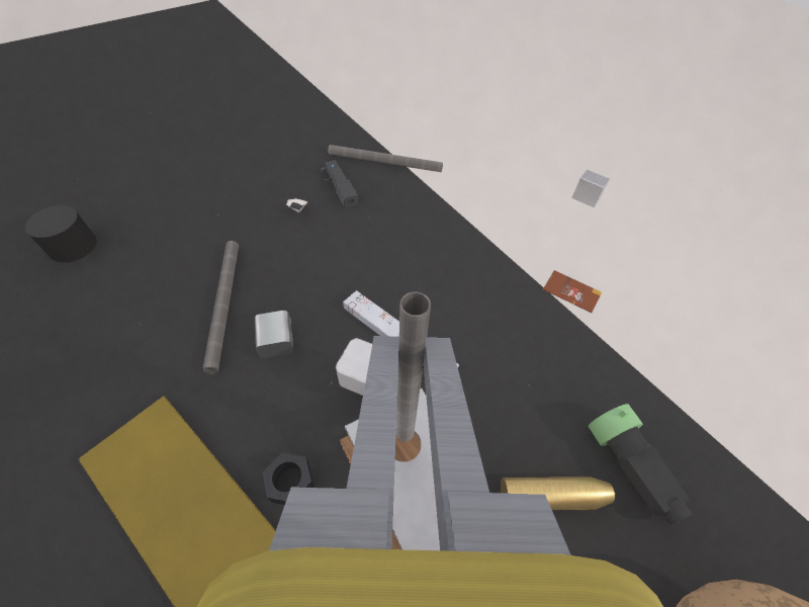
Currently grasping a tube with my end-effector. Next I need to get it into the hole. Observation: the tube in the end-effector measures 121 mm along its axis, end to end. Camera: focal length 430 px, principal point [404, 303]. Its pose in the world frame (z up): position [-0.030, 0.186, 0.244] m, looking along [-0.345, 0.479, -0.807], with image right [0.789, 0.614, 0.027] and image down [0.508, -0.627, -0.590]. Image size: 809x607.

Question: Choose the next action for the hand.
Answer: It's lined up and straight, so guide it straight in.

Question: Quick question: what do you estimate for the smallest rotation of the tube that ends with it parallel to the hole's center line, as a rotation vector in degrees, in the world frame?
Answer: [0, 0, 0]

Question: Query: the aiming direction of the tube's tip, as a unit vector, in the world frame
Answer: [0.00, 0.00, -1.00]

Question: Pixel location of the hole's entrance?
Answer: [403, 444]

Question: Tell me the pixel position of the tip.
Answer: [405, 432]

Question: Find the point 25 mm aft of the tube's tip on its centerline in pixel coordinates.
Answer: [406, 415]

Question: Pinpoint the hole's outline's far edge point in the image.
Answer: [405, 427]

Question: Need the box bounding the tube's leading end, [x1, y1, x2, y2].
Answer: [396, 423, 414, 441]

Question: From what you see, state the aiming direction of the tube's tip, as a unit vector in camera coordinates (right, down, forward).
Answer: [-0.03, 0.59, 0.81]

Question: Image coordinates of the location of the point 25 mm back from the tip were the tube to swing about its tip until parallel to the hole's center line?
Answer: [406, 415]

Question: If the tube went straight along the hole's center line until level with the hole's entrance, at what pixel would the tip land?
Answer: [404, 438]

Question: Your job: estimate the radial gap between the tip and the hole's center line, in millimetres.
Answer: 3.1 mm
